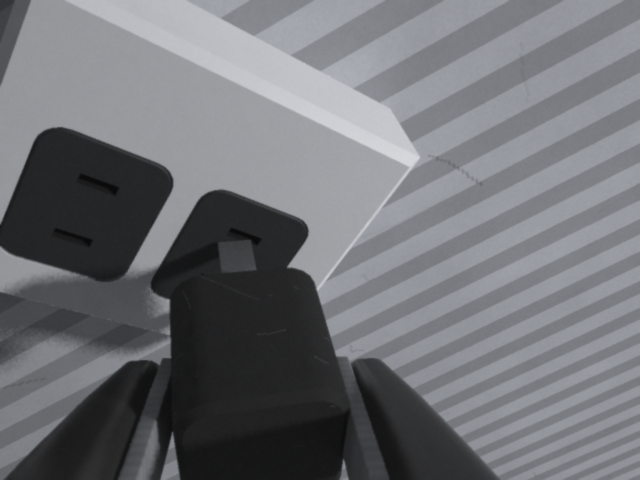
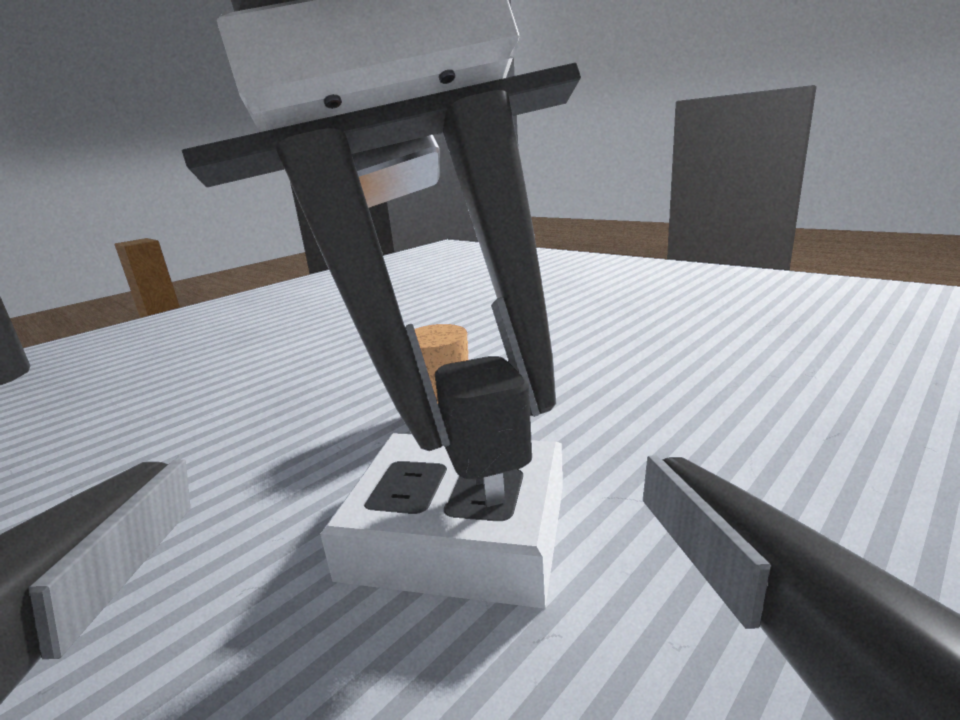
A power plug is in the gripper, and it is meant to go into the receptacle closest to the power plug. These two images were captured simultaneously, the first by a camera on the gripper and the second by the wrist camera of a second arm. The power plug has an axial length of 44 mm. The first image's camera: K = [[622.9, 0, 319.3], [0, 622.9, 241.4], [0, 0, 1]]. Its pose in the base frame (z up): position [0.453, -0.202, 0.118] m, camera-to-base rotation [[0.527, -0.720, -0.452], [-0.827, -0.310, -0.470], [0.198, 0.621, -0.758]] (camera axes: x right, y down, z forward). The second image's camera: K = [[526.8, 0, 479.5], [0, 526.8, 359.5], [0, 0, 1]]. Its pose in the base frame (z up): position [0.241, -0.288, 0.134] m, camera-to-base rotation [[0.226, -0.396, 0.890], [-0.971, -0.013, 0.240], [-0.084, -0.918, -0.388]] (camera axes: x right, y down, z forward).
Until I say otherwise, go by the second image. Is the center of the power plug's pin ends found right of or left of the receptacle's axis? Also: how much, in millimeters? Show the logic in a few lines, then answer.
Leading end at (489, 493), receptacle at (485, 491)
Gap along the axis ≈ 0.2 mm
Pushed straight in, it lands at (489, 493)
Its miss has a component of 4.5 px right
Scale that way ≈ 2.92 px/mm
Offset = 4.5 / 2.92 = 1.5 mm
Answer: Right, 1.5 mm
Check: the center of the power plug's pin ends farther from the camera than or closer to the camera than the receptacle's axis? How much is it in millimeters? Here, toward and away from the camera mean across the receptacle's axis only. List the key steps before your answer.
The second image: leading end at (489, 493), receptacle at (485, 491)
The first image: leading end at (235, 267), receptacle at (229, 259)
Let g be the gap along the axis, d the offset away from the second image's camera, and s the offset to the right in the second image
s ≈ 1.5 mm
In the second image it looks -0.9 mm out along the axis: 0.8 g + 0.6 d = -0.9
In the first image it looks 1.7 mm out along the axis: 0.65 g - 0.73 d + 0.23 s = 1.7
Solving: g = 0.2 mm, d = -1.7 mm
Answer: Closer, 1.7 mm
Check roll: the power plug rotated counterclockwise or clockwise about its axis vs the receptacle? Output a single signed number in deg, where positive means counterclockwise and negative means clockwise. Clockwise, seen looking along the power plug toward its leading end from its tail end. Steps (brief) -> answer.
Across its leading end, its midline runs from (480, 495) to (498, 491)
Matched to the receptacle, that would run from (480, 492) to (498, 494)
So it's rolled about 29° counterclockwise
Answer: 29
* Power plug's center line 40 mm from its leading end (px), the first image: (261, 438)
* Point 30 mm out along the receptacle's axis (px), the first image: (245, 378)
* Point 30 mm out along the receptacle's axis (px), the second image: (477, 414)
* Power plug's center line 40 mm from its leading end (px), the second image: (480, 388)
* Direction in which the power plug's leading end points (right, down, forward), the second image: [0.08, 0.92, 0.39]
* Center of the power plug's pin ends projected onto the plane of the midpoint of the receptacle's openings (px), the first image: (235, 266)
